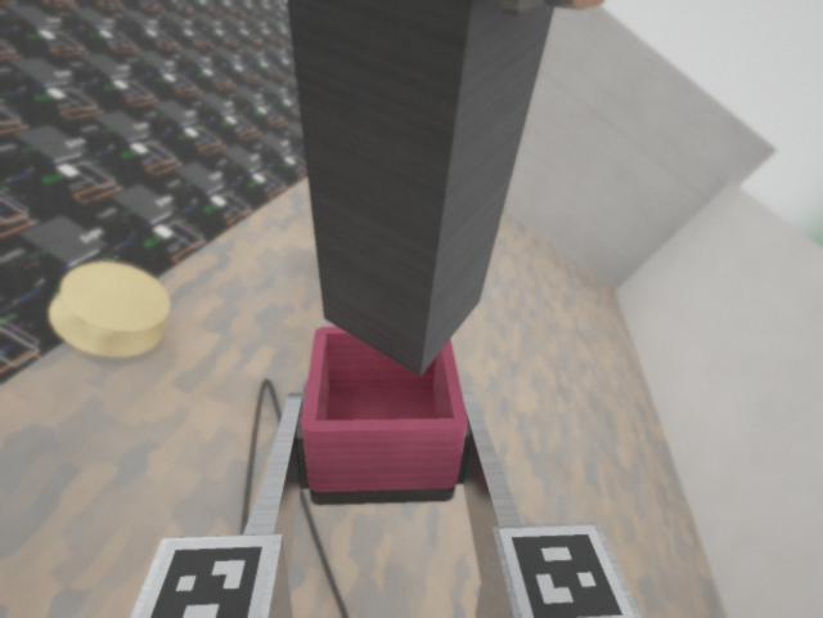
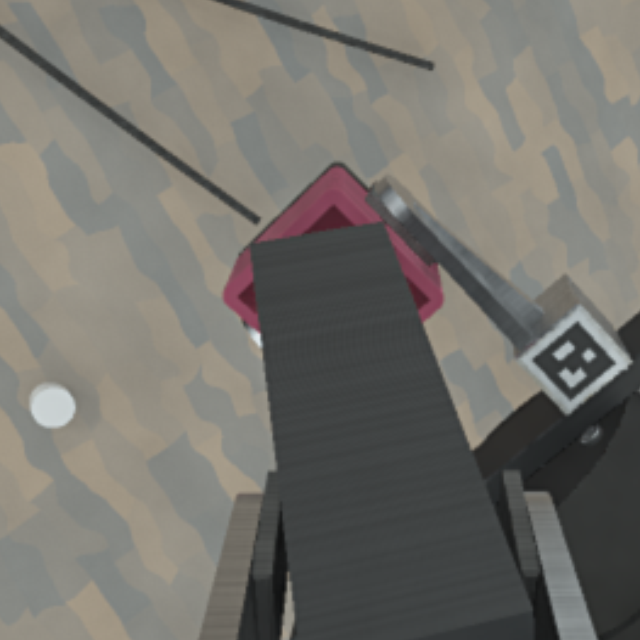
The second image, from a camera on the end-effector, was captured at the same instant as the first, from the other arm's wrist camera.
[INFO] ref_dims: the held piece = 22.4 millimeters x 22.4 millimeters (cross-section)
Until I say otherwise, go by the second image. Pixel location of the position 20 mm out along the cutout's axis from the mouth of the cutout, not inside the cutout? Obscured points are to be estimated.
(329, 340)

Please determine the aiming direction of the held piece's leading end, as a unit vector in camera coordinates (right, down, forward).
[-0.24, -0.56, 0.79]

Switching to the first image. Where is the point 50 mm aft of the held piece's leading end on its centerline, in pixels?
(424, 44)

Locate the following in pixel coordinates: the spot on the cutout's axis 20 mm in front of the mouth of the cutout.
(386, 290)

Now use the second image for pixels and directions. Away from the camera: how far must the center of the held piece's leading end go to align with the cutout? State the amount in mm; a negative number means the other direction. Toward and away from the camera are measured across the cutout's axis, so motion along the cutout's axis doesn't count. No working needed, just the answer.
6.1

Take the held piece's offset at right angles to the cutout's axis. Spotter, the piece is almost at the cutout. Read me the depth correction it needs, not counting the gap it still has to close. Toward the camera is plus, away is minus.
-6.1 mm

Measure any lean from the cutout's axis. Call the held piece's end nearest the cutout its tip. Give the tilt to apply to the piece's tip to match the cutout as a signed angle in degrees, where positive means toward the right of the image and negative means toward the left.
+11°

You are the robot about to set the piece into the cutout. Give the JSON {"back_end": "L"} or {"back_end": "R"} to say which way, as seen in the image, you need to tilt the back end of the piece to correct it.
{"back_end": "L"}

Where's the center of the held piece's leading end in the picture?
(326, 289)

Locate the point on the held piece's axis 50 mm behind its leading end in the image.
(373, 482)

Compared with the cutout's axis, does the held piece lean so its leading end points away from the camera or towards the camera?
towards

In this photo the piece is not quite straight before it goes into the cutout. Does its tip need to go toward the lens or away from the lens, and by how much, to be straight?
Away from the lens, 9°

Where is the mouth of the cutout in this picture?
(334, 298)

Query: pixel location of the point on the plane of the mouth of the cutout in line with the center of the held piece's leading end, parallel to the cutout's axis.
(329, 266)

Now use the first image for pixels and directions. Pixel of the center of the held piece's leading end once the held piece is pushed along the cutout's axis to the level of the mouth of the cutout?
(401, 355)

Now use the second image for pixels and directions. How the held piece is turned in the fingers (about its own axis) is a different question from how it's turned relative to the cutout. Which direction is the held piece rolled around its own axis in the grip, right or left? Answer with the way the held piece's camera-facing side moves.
left

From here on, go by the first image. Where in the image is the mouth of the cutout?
(384, 372)

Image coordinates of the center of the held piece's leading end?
(404, 310)

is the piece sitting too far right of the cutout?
yes

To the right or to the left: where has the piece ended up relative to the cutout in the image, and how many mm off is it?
To the right, 3.5 mm
